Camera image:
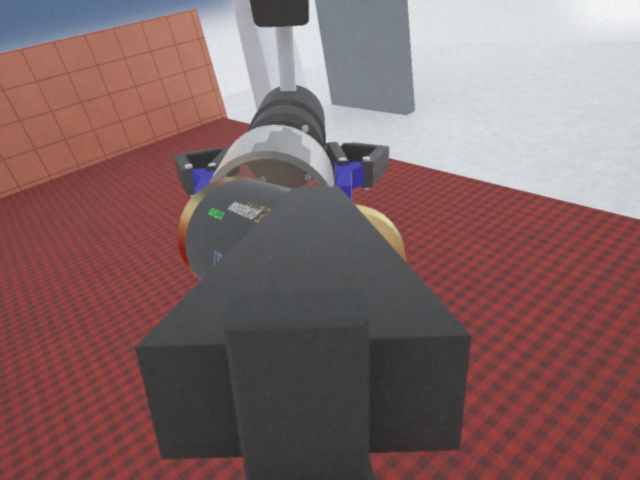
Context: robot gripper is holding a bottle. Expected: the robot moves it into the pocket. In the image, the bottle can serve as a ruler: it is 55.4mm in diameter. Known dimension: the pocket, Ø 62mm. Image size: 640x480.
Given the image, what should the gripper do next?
Tilt the bottle's rear end 26.3 deg left and 23.6 deg to the far side, pivoting on its leading end. Move the bottle 15.4 mm right and 7.2 mm to the near side. Then slide it straight in.
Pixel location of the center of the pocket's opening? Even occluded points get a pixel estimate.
(269, 216)
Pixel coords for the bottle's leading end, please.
(233, 232)
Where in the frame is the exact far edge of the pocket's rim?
(254, 264)
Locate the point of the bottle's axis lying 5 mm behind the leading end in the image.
(237, 234)
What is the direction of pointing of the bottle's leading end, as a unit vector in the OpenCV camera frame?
[-0.54, -0.21, 0.82]
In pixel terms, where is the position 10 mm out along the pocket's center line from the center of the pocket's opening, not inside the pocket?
(267, 224)
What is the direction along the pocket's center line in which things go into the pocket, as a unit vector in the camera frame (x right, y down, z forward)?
[0.00, -0.47, 0.88]
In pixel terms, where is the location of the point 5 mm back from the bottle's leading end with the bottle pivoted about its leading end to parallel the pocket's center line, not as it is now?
(231, 237)
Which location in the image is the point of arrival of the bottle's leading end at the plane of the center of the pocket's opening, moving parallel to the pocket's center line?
(237, 219)
